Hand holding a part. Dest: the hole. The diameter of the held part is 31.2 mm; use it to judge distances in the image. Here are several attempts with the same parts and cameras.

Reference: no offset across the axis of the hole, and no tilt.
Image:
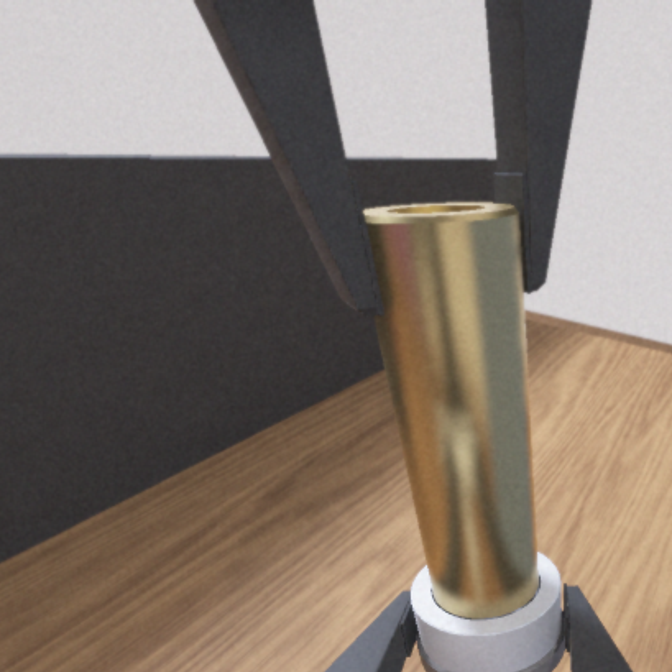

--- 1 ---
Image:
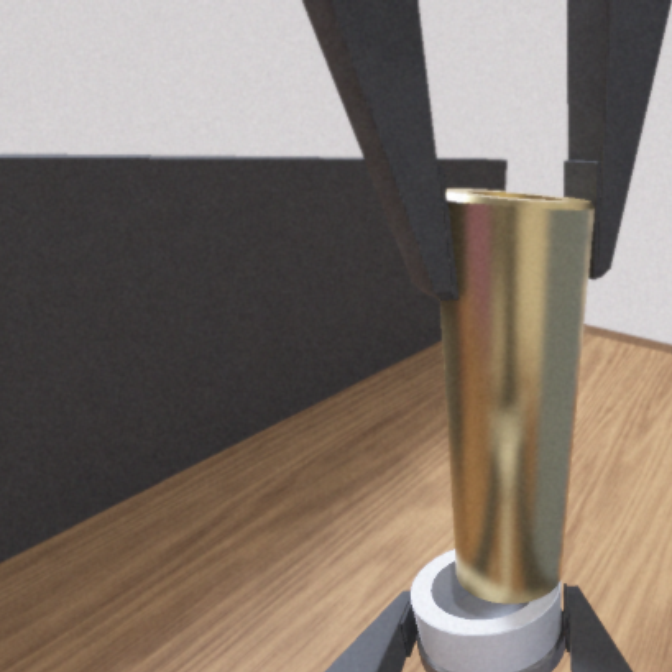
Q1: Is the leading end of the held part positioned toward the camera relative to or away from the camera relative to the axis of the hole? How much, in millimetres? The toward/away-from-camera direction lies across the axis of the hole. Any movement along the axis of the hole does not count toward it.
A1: away, 2.5 mm
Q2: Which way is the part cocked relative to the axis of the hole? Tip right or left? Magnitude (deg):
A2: left, 5°

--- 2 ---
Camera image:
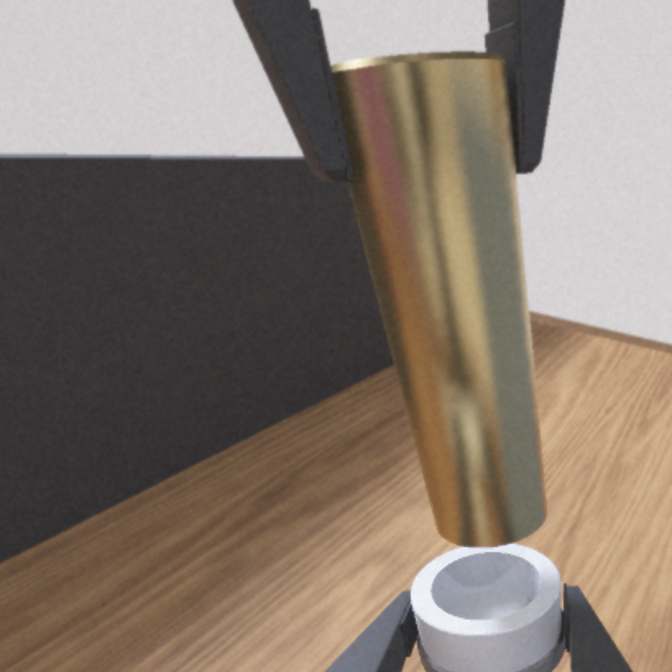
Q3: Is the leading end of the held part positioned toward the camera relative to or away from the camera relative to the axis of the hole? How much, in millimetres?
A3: away, 4.3 mm
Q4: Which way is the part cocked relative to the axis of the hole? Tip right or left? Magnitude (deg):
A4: right, 3°
